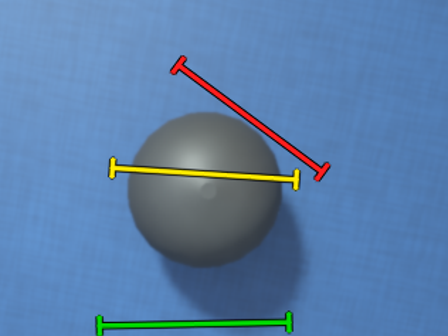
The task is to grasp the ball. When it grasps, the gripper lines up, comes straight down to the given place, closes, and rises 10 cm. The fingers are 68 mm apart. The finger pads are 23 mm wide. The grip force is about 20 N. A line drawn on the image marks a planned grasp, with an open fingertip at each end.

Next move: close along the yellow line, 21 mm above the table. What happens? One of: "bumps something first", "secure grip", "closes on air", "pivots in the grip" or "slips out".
secure grip
